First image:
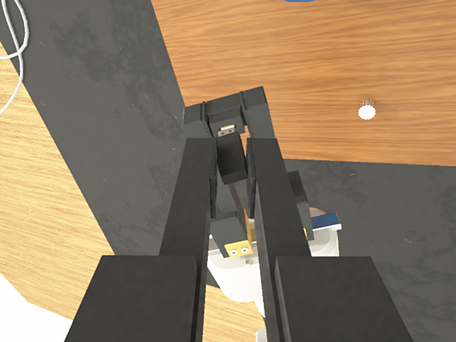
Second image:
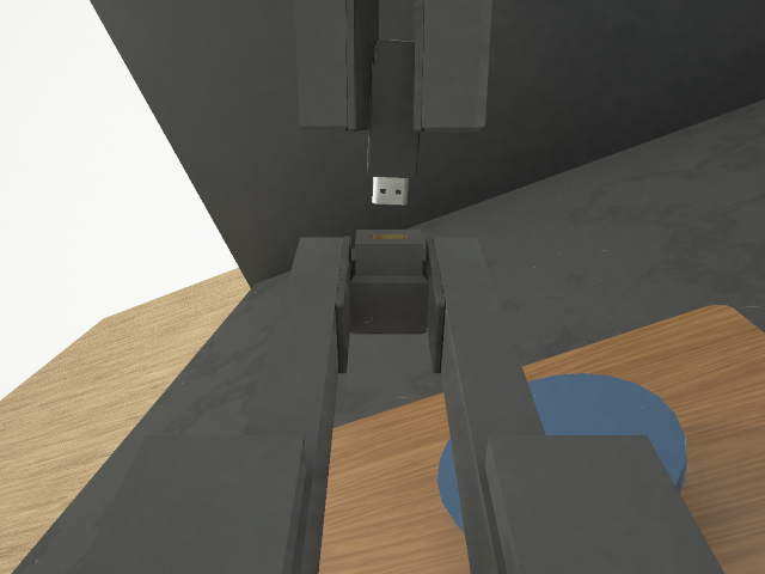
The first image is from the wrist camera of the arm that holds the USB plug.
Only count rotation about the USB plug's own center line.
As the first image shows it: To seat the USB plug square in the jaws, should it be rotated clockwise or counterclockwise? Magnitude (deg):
17° clockwise
